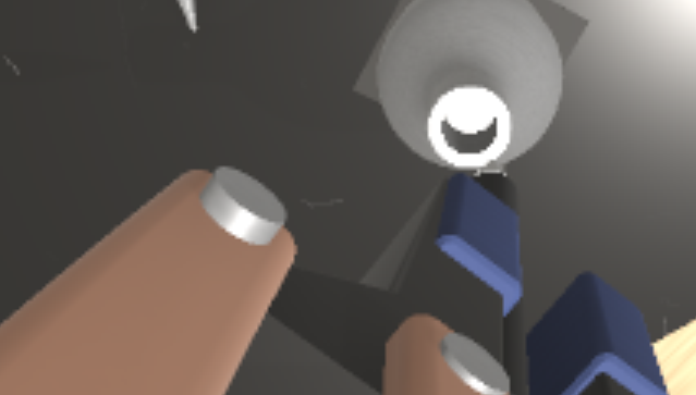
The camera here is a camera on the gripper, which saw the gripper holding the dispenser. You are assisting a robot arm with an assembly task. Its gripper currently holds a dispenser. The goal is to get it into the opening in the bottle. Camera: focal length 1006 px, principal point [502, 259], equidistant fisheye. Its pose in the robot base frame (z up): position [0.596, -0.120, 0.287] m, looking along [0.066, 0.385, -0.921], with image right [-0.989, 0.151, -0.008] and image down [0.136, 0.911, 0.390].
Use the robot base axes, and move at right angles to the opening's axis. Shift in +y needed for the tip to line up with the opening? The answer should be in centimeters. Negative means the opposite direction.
-0.3
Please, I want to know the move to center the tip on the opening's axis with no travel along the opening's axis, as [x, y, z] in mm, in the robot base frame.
[3.3, -3.4, 0.0]
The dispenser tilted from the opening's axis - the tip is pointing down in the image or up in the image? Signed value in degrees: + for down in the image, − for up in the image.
1
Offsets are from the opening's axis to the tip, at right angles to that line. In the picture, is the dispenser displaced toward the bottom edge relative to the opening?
Yes
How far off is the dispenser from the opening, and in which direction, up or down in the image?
3 mm down
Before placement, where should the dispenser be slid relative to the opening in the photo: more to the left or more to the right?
It should be slid more to the left.
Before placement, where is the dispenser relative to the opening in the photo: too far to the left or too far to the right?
It's too far to the right.
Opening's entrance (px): [469, 127]
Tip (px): [492, 164]
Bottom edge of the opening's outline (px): [469, 155]
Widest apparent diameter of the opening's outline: 57 px
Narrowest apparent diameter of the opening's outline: 55 px
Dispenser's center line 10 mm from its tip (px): [491, 178]
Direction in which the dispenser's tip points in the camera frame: [0.00, -0.32, 0.95]
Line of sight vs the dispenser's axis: 13 deg
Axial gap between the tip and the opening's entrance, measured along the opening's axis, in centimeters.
Hard to tell when looking along the axis: about 0.1 to 2.1 cm. A side view would help.
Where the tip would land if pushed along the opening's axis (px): [490, 142]
